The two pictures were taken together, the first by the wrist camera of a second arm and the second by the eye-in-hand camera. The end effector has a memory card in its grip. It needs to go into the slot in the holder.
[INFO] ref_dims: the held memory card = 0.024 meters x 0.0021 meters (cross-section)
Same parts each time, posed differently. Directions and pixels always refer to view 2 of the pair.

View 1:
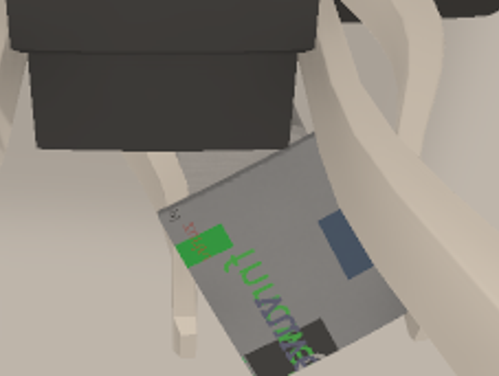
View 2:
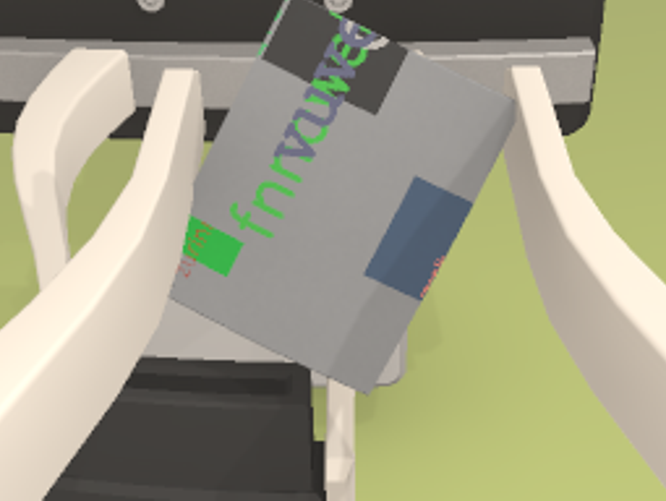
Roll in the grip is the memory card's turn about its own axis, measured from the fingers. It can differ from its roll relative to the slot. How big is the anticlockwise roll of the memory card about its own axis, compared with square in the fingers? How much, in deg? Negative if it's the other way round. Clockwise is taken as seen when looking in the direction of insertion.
-3
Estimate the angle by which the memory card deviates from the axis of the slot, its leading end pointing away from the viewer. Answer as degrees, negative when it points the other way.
-14
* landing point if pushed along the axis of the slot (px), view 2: [261, 401]

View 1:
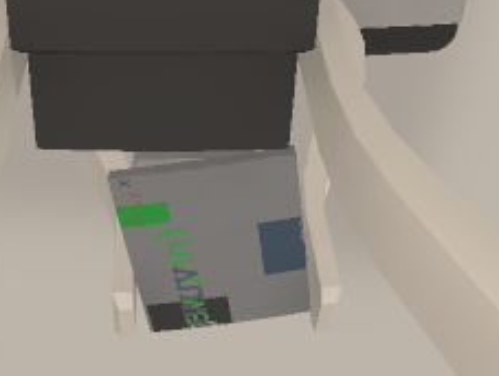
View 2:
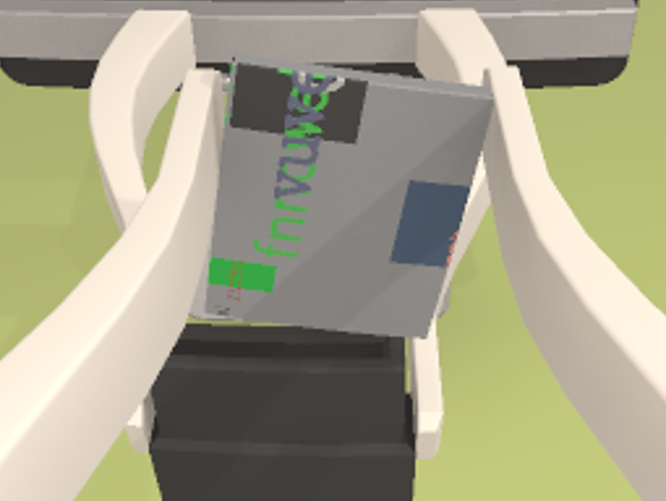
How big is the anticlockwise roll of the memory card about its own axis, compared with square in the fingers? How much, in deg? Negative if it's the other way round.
0
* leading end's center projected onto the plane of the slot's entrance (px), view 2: [318, 361]
